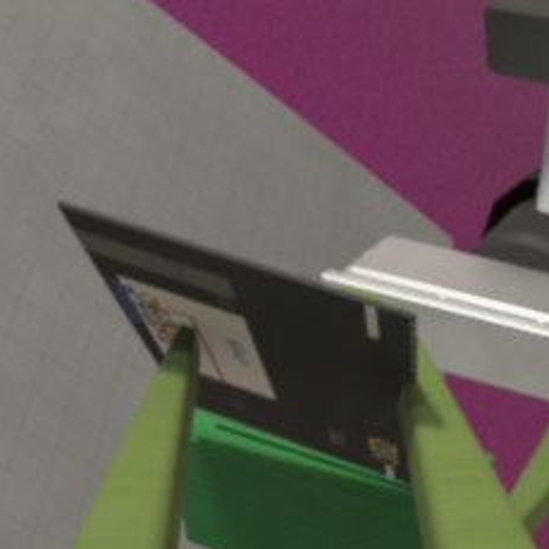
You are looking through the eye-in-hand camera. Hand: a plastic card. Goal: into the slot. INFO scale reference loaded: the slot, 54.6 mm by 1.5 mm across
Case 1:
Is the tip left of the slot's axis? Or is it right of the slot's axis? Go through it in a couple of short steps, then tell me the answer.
Tip at [297, 443], slot at [324, 461]
Gap along the axis ≈ 6.8 mm
Pushed straight in, it lands at [299, 466]
Its miss has a component of 26.0 px left
Scale that way ≈ 4.66 px/mm
Offset = 26.0 / 4.66 = 5.6 mm
Answer: Left
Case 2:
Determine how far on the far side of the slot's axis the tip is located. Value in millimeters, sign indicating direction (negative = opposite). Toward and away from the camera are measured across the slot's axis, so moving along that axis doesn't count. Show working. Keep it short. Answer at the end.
Tip at [297, 443], slot at [324, 461]
Gap along the axis ≈ 6.8 mm
Pushed straight in, it lands at [299, 466]
Its miss has a component of 4.1 px towards the camera
Scale that way ≈ 3.21 px/mm
Offset = 4.1 / 3.21 = 1.3 mm
Answer: -1.3
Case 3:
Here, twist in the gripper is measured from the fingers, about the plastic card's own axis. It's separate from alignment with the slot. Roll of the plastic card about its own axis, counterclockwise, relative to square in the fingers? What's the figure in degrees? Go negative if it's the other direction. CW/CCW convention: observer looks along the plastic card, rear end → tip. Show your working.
Across its tip, its midline runs from [188, 403] to [412, 483]
Square in the fingers, that would run from [178, 449] to [419, 435]
So it's rolled about 24° clockwise
Answer: -24
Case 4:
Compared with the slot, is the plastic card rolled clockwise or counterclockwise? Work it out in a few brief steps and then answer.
Across its tip, its midline runs from [188, 403] to [412, 483]
Matched to the slot, that would run from [191, 398] to [410, 489]
So it's rolled about 3° counterclockwise
Answer: Counterclockwise
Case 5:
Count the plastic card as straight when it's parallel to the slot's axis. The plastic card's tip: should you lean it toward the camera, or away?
toward
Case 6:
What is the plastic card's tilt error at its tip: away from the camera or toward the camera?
The tip is off by 30° away from the camera.
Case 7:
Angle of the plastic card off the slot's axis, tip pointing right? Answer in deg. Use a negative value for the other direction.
5
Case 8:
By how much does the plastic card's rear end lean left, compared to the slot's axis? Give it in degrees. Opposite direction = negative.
5
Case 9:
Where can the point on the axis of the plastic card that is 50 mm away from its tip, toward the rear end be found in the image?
[263, 354]
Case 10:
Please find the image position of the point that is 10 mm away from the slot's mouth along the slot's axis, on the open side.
[323, 426]
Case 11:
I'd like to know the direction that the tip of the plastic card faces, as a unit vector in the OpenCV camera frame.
[0.07, 0.41, 0.91]
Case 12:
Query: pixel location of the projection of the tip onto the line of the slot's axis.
[324, 438]
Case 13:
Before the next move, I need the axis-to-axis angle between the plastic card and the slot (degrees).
30 degrees
